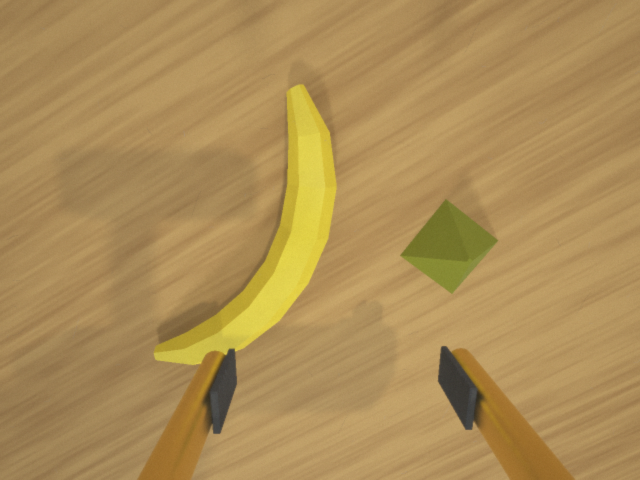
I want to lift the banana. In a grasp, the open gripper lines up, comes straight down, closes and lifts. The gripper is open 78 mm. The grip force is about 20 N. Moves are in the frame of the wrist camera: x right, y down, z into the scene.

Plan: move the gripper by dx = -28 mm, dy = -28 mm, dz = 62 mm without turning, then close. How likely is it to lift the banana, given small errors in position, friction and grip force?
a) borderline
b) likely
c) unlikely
c

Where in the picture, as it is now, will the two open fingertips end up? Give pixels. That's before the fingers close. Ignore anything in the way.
[214, 275] and [352, 275]

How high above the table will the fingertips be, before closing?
17 mm
